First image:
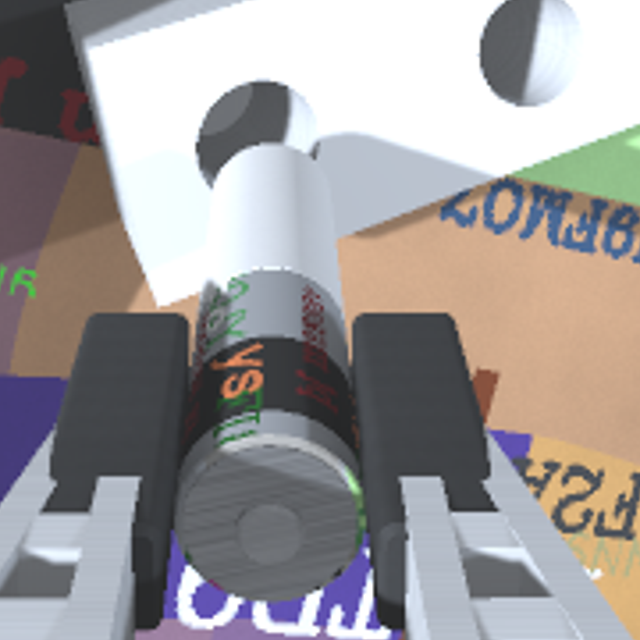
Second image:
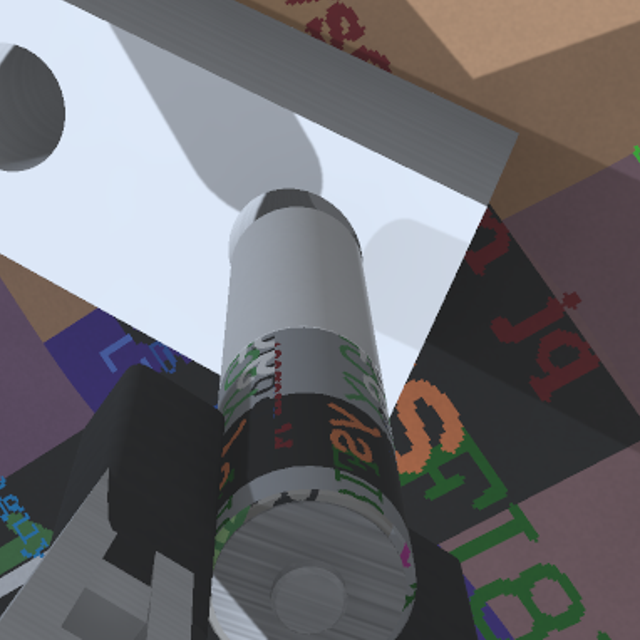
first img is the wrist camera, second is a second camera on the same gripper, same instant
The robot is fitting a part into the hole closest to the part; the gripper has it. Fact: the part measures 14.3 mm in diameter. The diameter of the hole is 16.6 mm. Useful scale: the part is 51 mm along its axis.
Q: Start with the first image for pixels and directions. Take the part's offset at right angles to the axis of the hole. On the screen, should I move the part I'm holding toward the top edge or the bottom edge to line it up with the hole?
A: top

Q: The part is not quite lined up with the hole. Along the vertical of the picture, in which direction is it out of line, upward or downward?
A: Downward

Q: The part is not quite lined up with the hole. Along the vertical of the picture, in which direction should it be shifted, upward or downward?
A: Upward

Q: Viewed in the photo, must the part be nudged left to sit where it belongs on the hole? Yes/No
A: No

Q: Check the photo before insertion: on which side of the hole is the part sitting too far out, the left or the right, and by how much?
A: The left, 1.1 mm

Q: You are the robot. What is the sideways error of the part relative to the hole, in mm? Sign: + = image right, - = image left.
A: -1.1 mm

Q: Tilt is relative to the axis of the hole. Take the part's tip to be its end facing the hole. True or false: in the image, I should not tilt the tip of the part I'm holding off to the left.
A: False

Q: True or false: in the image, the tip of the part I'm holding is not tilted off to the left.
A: True

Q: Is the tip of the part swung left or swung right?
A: It's swung right.

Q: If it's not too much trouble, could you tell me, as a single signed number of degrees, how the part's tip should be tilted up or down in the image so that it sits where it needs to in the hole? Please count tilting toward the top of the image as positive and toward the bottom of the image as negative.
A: -7°

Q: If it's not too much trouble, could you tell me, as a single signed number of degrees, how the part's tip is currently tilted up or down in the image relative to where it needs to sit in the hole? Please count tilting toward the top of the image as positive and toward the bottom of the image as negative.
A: +7°

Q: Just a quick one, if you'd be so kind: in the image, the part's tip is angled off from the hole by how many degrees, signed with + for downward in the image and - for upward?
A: -7°
